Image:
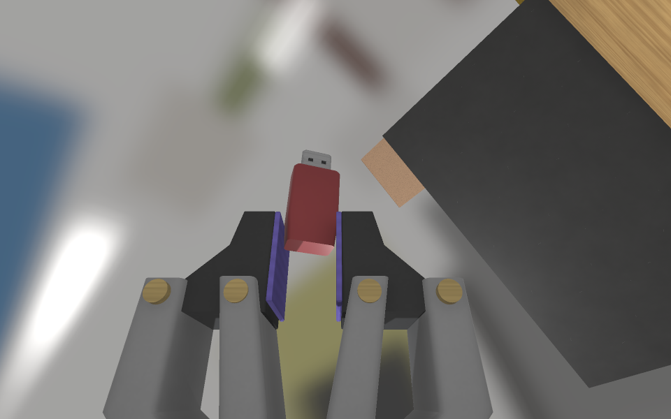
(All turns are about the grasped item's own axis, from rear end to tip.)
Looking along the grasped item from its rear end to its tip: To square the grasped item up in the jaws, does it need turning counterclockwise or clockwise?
Counterclockwise

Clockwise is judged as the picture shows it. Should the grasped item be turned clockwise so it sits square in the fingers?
No

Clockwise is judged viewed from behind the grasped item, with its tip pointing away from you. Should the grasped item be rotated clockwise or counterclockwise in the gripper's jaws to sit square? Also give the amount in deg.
16° counterclockwise

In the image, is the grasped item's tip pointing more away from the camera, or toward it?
Away

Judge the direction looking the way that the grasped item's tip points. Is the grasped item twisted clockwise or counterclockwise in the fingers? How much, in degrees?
16° clockwise
